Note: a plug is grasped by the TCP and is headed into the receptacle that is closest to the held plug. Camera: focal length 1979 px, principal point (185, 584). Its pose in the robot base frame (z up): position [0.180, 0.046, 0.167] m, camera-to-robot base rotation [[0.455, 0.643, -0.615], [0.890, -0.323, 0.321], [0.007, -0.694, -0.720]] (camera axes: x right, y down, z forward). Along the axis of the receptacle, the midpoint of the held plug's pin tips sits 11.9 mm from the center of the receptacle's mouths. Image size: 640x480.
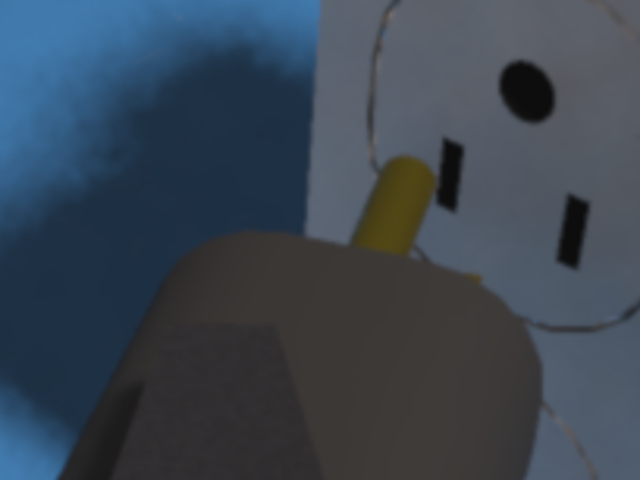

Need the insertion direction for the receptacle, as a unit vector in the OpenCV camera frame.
[0.65, -0.54, 0.53]

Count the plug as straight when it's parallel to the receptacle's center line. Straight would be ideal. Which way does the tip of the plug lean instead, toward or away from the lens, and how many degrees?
Away from the lens, 14°

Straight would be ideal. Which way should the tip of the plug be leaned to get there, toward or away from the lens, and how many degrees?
Toward the lens, 14°

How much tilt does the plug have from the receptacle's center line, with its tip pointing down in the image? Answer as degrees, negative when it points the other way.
-18

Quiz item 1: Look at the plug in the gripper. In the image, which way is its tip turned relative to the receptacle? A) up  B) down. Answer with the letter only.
A

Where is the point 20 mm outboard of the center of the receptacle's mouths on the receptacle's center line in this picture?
(376, 261)

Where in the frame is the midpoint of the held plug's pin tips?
(402, 237)

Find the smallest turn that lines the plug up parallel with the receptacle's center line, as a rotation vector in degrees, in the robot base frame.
[0, 0, -23]

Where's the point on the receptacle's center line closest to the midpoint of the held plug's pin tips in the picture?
(435, 216)

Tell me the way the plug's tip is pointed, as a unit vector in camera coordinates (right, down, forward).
[0.30, -0.68, 0.67]

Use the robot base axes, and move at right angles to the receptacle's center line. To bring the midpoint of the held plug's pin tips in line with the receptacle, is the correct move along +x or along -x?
+x

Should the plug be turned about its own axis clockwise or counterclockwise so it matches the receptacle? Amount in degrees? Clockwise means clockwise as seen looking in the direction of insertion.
0°

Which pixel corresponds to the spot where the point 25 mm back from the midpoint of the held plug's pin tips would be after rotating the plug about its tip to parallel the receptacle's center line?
(209, 385)

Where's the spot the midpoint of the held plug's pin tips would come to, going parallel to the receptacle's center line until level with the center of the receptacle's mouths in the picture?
(484, 174)

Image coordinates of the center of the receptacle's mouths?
(517, 153)

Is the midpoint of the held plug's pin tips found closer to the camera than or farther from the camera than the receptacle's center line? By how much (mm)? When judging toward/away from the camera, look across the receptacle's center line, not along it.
farther, 4.6 mm

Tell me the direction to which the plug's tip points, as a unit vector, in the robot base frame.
[-0.71, 0.70, -0.01]

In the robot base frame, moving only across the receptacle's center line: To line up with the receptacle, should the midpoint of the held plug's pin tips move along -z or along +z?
+z
